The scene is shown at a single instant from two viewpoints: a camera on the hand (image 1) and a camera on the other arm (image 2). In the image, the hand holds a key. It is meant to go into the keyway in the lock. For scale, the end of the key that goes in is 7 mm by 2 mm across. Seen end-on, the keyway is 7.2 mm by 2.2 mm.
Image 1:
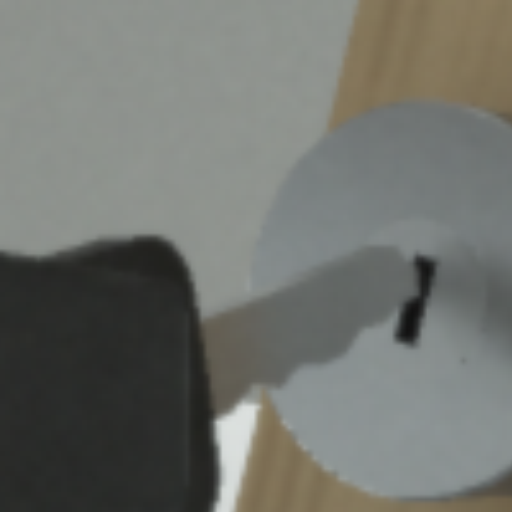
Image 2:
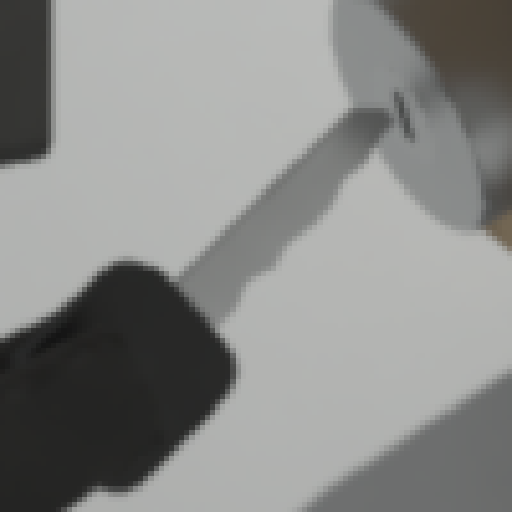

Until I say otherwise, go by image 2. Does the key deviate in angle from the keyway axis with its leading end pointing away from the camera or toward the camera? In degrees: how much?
away, 0.6 deg
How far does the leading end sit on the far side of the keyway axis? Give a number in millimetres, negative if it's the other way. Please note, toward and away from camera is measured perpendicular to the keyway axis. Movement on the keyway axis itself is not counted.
-1
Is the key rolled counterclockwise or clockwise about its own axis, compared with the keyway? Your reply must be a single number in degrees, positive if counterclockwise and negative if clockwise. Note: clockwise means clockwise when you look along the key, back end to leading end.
16.2
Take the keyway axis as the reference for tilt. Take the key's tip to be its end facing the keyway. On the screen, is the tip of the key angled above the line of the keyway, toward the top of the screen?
Yes
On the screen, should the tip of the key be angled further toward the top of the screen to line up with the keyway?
No
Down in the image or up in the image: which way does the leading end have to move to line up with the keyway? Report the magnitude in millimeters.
down, 1 mm
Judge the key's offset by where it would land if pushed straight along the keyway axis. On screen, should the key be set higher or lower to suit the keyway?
lower
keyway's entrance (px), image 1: (415, 300)
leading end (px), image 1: (405, 282)
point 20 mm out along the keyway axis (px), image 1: (255, 289)
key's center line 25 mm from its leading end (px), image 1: (236, 354)
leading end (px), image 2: (387, 114)
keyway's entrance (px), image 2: (404, 115)
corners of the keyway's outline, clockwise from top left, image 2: (392, 87), (402, 94), (416, 143), (405, 136)
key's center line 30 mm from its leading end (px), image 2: (199, 301)
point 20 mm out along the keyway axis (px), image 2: (253, 199)
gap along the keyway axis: 2 mm
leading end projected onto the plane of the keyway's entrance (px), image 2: (401, 106)
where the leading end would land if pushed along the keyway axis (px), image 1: (420, 283)
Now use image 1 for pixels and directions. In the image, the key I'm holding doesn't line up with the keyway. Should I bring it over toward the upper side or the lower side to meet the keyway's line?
lower
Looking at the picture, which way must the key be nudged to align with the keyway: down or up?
Down
